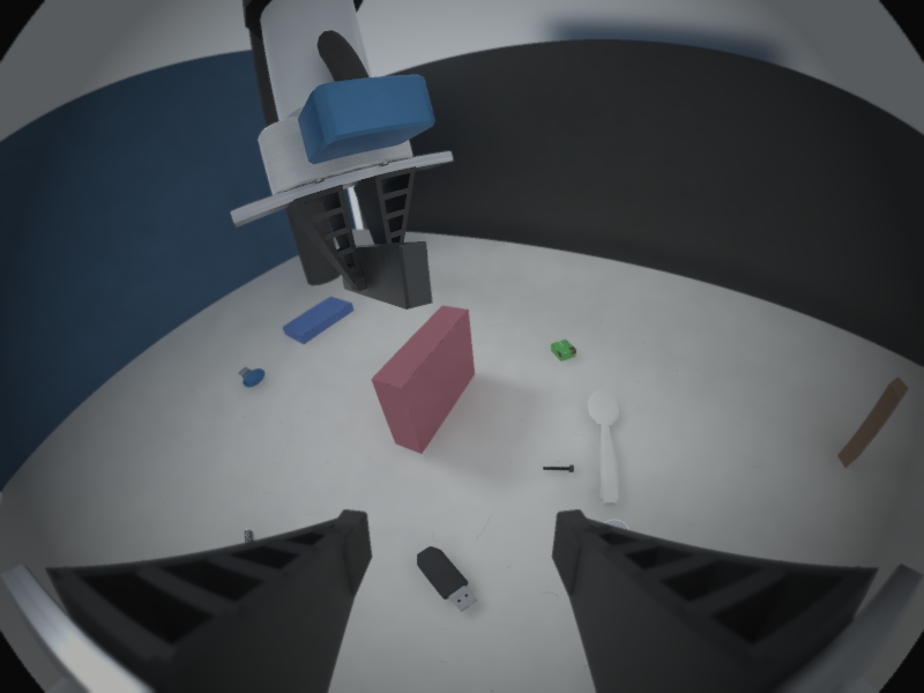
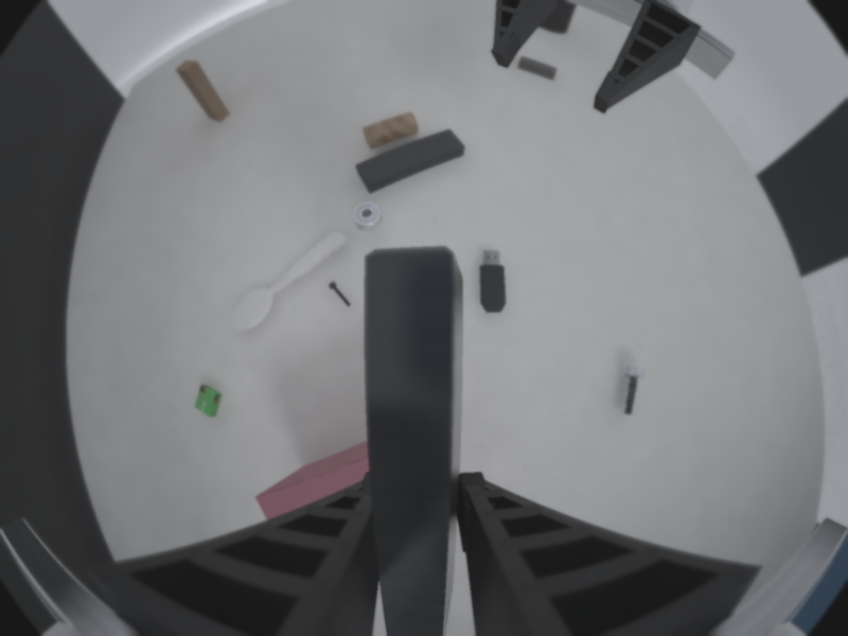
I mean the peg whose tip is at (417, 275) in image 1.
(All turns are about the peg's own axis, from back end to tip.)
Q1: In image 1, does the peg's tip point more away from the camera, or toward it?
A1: toward

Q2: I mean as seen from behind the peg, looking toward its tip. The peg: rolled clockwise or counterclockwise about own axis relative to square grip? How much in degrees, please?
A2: 10 degrees counterclockwise

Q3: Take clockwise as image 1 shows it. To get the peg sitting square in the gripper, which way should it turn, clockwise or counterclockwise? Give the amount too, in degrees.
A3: 10 degrees counterclockwise

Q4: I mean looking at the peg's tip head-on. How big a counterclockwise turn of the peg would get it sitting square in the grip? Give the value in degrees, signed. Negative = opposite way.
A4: 10
